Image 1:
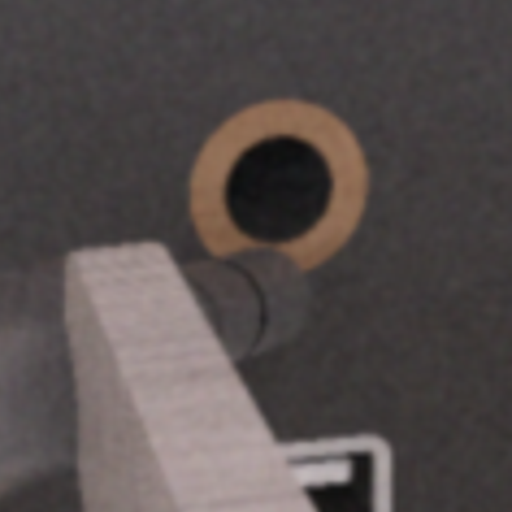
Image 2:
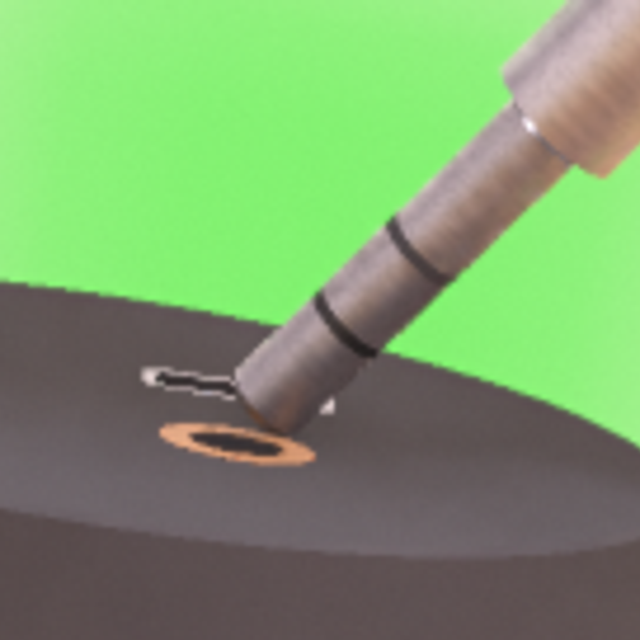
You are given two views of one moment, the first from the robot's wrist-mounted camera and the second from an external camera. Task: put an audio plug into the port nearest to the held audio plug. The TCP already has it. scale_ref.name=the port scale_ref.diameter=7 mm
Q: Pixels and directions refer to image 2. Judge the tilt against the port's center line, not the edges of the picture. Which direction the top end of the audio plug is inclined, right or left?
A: It is inclined to the right.
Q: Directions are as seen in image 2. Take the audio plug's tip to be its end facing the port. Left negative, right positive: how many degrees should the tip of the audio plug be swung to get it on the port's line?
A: 34°
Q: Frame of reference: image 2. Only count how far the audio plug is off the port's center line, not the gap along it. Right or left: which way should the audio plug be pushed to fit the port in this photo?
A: It should be pushed to the left.
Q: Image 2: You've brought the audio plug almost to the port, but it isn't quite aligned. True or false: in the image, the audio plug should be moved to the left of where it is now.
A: True
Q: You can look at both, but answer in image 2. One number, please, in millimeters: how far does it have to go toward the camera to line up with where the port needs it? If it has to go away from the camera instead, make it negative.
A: +6.3 mm
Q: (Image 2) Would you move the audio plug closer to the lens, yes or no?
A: Yes
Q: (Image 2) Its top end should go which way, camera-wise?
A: Away from the camera.
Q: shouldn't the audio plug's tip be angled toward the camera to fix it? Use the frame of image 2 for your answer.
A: yes
